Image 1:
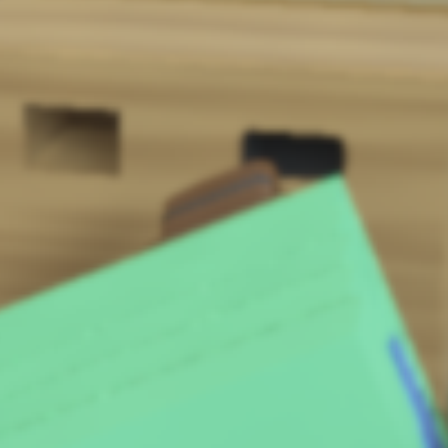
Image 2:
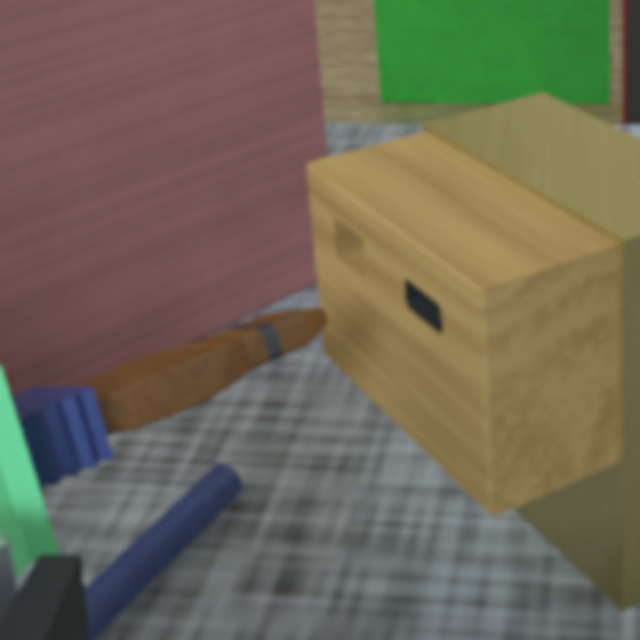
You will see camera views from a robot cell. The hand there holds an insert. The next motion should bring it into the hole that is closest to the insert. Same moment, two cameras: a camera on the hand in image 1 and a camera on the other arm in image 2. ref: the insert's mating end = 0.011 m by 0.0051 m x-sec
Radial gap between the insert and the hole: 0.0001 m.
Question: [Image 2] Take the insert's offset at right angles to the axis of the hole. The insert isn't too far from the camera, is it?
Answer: Yes, it is.
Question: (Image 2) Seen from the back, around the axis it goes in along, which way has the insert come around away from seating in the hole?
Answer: Counterclockwise
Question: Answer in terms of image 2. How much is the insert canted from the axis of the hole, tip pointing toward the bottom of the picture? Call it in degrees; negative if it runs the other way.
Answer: -5
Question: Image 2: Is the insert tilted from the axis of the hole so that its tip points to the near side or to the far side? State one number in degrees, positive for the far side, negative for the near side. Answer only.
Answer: 12
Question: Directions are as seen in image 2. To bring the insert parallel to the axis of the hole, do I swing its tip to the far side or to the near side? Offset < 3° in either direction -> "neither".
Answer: near side
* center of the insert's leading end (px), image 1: (224, 185)
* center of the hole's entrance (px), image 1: (292, 155)
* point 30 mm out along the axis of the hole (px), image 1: (229, 259)
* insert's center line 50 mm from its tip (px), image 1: (223, 390)
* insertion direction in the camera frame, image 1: [0.20, -0.30, 0.93]
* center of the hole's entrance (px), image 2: (423, 306)
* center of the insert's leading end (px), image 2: (315, 316)
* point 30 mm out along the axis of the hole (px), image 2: (235, 368)
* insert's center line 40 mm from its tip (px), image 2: (64, 423)
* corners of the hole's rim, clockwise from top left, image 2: (403, 276), (441, 305), (443, 337), (405, 306)
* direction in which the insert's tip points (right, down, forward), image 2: [0.72, -0.25, 0.65]
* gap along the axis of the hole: 15.8 mm
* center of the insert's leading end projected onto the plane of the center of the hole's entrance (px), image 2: (410, 285)
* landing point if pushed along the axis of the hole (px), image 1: (257, 136)
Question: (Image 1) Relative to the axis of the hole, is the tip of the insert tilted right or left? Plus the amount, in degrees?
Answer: left, 13°
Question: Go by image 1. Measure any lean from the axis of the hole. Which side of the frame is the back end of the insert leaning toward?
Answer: Right
